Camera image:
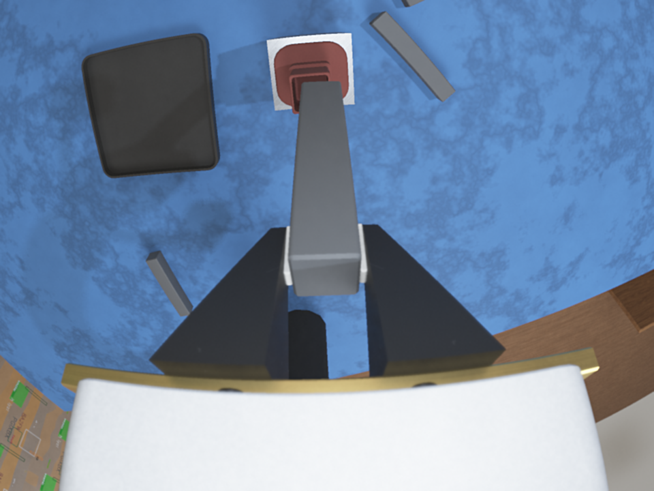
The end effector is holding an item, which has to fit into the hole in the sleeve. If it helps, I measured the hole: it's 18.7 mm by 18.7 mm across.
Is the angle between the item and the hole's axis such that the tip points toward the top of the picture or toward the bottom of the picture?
up
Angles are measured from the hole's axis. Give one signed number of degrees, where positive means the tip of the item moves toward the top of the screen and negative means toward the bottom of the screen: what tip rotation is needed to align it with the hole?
-15
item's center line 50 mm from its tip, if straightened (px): (325, 125)
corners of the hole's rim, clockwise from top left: (291, 77), (328, 74), (330, 109), (294, 112)
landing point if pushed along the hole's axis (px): (321, 92)
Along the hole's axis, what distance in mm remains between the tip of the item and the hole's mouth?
Can't tell exactly when looking along the axis: roughly 1 to 20 mm. A look from the side would help.
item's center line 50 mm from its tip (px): (322, 158)
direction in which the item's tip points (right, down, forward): [-0.02, -0.77, 0.64]
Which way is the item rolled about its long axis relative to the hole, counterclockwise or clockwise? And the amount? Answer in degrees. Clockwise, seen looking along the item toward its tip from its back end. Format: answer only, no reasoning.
clockwise, 2°
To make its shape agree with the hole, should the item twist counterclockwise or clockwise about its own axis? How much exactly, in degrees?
counterclockwise, 2°
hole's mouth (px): (311, 93)
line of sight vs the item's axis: 26°
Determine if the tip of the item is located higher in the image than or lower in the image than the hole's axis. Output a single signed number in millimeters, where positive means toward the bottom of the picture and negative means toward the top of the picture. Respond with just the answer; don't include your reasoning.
-1
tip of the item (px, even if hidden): (321, 97)
